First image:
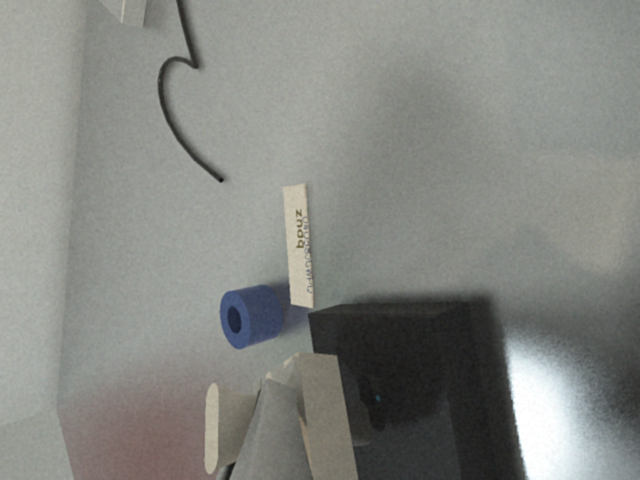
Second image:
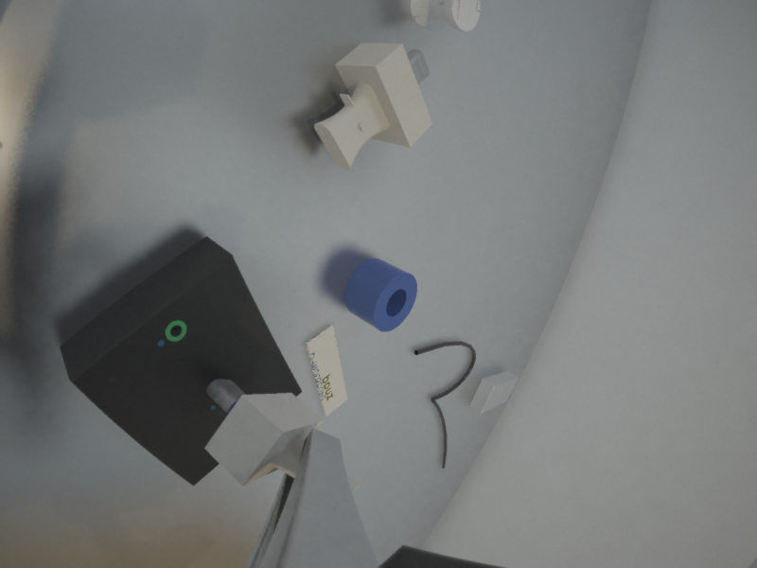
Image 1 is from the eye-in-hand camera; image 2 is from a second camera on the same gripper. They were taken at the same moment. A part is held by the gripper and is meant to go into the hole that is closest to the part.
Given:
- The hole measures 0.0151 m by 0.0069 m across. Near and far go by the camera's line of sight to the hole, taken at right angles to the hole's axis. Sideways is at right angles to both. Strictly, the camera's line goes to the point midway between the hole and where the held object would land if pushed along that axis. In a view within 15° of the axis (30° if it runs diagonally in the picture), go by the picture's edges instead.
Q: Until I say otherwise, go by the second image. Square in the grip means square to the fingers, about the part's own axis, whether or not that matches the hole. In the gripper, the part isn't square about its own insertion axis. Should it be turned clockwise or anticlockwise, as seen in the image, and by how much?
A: anticlockwise, 23°

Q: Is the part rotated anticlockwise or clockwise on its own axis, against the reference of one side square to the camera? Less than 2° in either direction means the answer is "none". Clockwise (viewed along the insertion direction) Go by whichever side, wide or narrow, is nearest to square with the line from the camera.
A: anticlockwise

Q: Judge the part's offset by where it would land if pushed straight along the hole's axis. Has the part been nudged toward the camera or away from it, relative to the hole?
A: Toward it

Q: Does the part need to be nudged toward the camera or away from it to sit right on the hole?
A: Away from it

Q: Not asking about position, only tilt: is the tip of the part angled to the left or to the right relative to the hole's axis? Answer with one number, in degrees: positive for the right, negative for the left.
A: -5

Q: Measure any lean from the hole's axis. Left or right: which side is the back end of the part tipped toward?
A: Right

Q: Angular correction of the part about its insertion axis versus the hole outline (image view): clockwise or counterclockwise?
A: clockwise

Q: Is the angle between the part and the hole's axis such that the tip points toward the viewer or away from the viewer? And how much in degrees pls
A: 20° toward

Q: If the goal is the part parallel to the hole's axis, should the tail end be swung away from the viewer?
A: no
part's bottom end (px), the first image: [364, 422]
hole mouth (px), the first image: [366, 395]
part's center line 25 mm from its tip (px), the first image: [308, 424]
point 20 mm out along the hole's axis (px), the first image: [326, 416]
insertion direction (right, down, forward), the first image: [0.72, -0.08, 0.69]
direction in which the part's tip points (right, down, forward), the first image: [0.79, 0.25, 0.56]
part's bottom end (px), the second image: [218, 386]
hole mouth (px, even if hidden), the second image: [225, 396]
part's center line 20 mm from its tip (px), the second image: [258, 423]
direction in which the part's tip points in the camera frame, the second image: [-0.79, -0.56, 0.27]
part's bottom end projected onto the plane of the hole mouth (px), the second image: [215, 381]
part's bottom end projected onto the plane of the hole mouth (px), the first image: [369, 420]
